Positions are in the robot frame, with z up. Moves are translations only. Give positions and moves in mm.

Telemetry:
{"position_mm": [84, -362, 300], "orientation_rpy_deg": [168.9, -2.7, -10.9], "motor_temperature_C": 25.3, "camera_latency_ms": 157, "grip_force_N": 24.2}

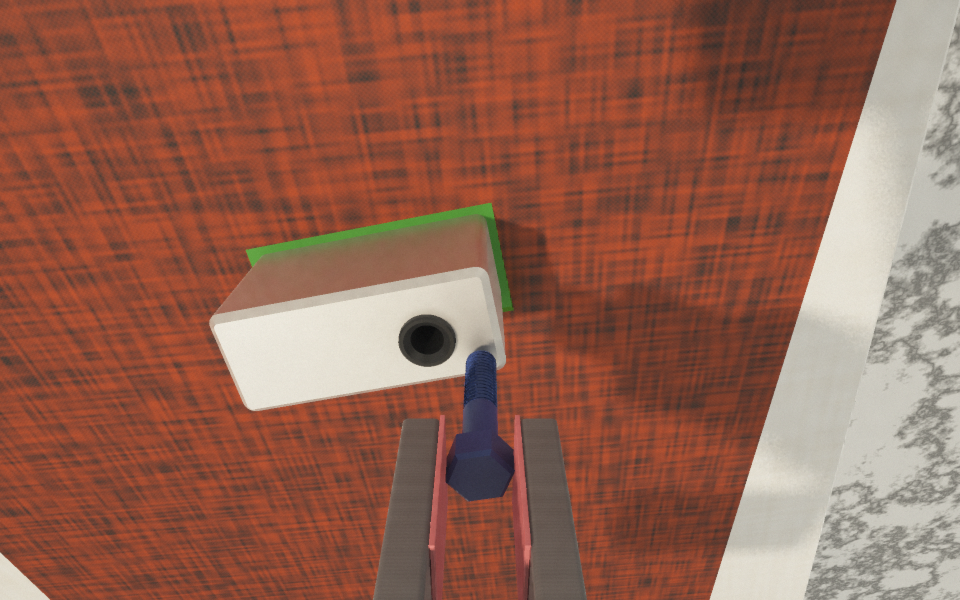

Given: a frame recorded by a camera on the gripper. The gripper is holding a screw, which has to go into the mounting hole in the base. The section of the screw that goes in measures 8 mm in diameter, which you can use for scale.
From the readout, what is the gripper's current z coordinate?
300 mm

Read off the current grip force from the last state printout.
24.2 N
